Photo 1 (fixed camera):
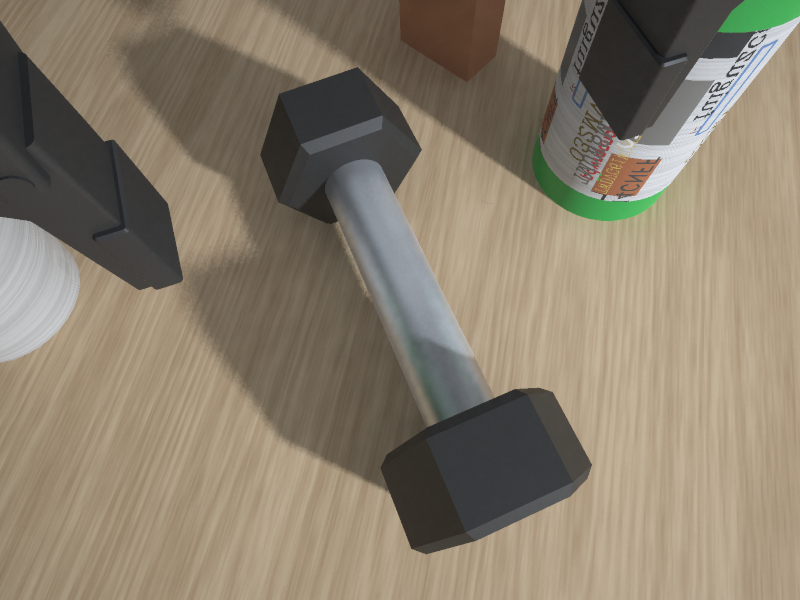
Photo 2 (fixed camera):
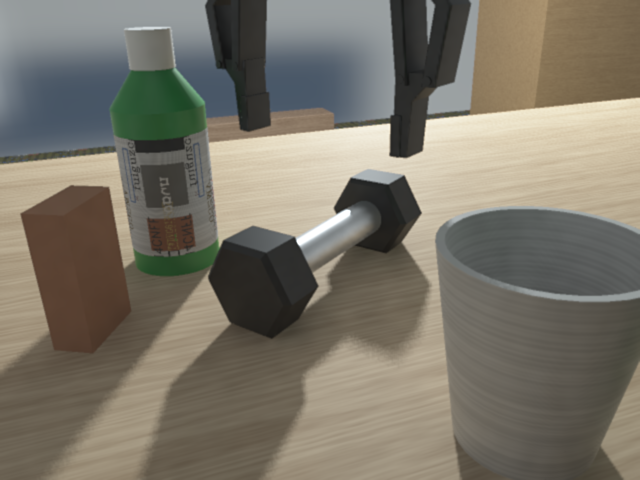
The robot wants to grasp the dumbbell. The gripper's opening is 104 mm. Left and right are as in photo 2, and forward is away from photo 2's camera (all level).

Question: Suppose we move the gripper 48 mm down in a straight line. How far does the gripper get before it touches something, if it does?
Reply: All the way
